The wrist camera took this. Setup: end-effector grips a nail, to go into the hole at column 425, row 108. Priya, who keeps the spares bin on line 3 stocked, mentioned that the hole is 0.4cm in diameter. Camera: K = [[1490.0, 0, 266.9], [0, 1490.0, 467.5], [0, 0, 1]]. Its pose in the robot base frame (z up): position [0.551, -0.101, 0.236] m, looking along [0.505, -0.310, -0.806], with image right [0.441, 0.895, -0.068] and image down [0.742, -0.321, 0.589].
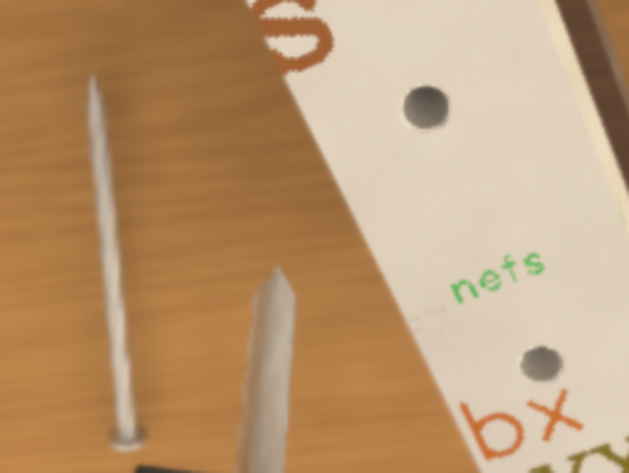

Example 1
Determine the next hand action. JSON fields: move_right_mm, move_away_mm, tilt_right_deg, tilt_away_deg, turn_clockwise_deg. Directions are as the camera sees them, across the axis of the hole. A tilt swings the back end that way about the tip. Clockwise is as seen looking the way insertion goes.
{"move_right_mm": 12.3, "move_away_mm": -12.0, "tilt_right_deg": -1, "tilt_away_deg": -1, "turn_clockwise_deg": 0}

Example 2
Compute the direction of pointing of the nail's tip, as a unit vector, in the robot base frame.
[-0.03, -0.01, -1.00]

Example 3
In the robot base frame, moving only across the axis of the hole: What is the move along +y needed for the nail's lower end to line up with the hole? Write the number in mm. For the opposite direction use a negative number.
+16.4

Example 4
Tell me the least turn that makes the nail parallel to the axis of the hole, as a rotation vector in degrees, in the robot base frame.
[0, -2, 0]

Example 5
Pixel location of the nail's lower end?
(277, 269)

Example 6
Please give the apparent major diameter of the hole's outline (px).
46 px

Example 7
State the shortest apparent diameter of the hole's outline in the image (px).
43 px

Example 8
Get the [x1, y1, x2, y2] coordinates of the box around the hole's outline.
[402, 86, 448, 130]

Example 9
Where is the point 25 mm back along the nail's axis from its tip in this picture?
(262, 436)

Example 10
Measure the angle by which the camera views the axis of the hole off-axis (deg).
23°

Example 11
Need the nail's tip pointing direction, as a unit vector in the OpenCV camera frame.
[0.05, -0.61, 0.79]

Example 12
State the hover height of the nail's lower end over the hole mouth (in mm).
8.3 mm

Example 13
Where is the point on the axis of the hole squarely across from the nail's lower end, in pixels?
(427, 148)

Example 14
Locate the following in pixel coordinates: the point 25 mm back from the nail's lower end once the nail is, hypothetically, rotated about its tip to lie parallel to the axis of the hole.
(256, 430)

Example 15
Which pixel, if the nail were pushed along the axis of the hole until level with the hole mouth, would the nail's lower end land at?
(283, 226)
